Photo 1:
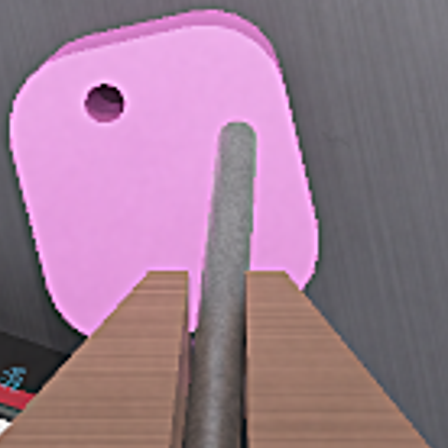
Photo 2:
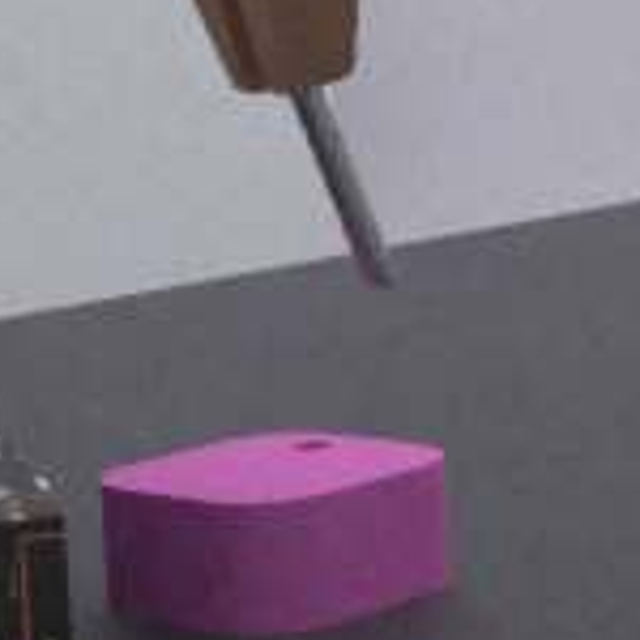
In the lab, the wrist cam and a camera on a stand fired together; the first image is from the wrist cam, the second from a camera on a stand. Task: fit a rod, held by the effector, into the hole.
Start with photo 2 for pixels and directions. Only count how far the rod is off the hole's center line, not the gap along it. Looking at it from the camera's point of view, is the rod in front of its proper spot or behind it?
front

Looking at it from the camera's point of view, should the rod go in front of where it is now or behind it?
behind

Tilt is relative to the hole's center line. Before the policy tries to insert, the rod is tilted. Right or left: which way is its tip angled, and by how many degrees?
Right, 18 degrees

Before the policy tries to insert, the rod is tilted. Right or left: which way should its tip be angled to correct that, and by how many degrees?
Left, 18 degrees

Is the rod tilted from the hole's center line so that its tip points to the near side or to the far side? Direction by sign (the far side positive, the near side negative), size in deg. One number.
+9

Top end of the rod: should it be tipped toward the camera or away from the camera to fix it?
away
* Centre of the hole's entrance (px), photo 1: (104, 103)
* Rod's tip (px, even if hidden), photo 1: (238, 129)
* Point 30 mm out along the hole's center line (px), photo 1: (76, 152)
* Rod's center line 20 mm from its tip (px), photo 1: (229, 230)
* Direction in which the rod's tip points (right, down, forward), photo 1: [0.05, -0.43, 0.90]
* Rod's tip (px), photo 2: (385, 288)
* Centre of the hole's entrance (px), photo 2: (312, 445)
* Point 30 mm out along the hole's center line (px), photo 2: (301, 252)
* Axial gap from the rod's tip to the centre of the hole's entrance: 25.9 mm
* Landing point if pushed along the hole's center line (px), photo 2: (394, 460)
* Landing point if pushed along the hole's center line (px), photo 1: (238, 91)

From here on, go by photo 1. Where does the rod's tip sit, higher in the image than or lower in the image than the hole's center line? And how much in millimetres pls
Higher, 1.9 mm

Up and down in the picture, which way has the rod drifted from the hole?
Up
